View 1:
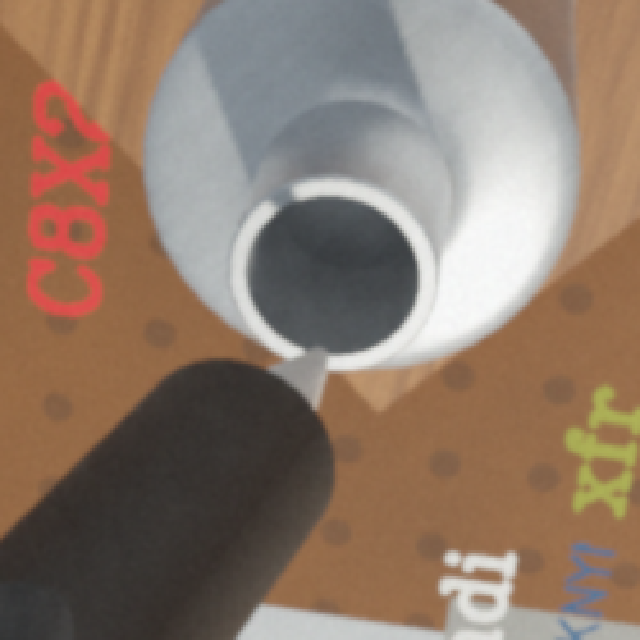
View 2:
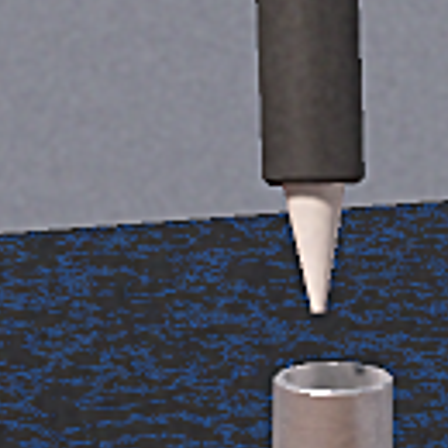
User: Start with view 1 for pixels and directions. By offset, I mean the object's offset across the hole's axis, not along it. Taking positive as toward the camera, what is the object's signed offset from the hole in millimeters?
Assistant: -3 mm
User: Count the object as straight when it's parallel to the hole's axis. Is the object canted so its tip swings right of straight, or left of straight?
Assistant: Right
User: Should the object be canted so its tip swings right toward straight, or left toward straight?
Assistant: Left
